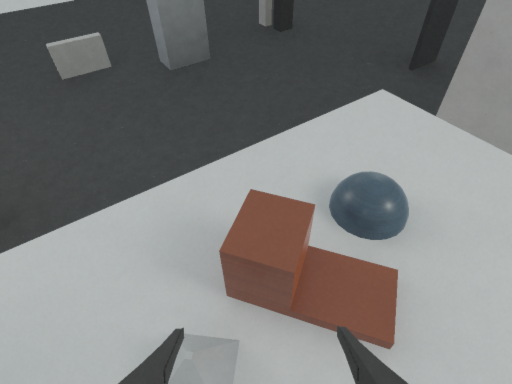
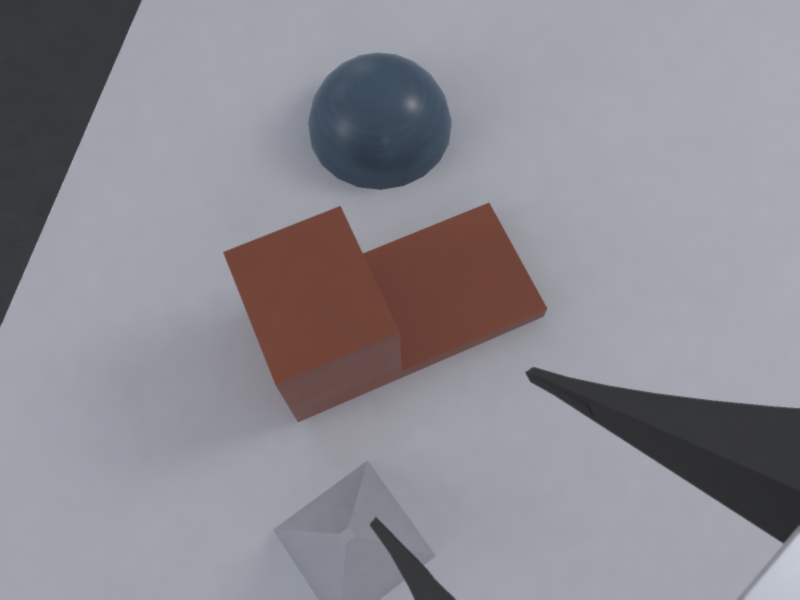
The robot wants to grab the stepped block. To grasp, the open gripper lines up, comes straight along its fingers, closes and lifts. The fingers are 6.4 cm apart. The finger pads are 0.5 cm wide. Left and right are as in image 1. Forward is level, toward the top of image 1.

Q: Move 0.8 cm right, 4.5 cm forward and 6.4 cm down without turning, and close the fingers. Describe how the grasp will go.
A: The fingers miss it, and close on air.

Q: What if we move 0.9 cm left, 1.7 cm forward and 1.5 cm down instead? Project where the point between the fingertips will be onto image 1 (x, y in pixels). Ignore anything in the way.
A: (241, 308)

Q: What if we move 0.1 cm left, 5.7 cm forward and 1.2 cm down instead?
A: (258, 238)

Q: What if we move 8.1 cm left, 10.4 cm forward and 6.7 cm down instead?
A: (157, 231)

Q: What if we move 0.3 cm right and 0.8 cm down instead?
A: (267, 338)
